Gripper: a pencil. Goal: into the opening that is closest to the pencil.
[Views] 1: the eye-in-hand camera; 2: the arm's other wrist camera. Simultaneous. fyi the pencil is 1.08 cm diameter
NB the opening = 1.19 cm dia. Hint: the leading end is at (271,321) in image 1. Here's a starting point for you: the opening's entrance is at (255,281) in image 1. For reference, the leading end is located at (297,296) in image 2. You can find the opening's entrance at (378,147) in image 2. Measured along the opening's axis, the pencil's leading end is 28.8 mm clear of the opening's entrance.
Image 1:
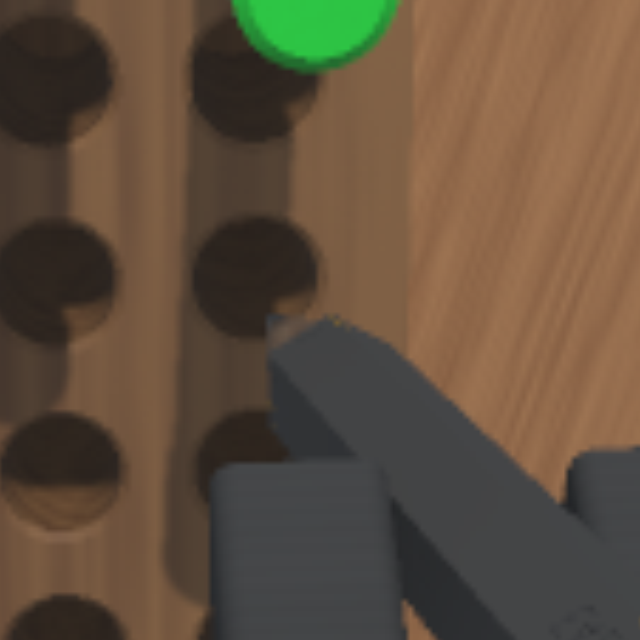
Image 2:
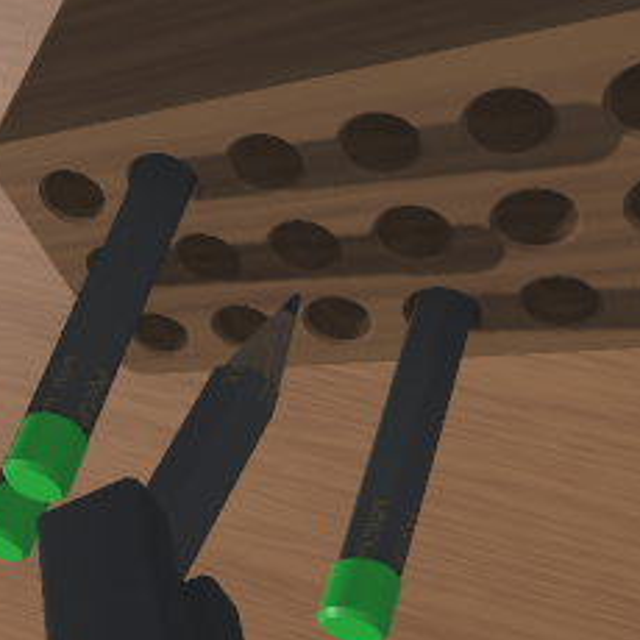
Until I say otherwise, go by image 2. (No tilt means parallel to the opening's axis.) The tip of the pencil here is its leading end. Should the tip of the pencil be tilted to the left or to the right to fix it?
The tip should be tilted to the left.

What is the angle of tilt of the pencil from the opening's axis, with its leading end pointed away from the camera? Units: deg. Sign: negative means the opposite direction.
5

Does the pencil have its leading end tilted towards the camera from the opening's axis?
no

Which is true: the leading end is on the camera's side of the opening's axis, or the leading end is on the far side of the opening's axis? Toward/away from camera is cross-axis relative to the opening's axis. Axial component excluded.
far side

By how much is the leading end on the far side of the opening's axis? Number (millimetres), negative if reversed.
3

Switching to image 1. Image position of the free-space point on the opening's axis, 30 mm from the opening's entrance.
(279,386)

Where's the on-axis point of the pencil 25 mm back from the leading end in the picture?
(346,403)

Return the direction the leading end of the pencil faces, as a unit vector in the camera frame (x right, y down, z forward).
[-0.18, -0.30, 0.94]

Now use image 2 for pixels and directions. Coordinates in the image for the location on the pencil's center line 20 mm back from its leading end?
(244,390)

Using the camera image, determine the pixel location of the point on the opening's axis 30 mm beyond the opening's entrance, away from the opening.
(328,297)

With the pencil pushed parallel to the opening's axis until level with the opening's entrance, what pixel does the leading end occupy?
(347,155)

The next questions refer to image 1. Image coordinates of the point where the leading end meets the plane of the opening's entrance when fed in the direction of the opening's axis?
(250,227)

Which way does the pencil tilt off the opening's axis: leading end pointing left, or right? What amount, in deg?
left, 9°

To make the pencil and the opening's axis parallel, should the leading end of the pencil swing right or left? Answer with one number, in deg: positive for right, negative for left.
9
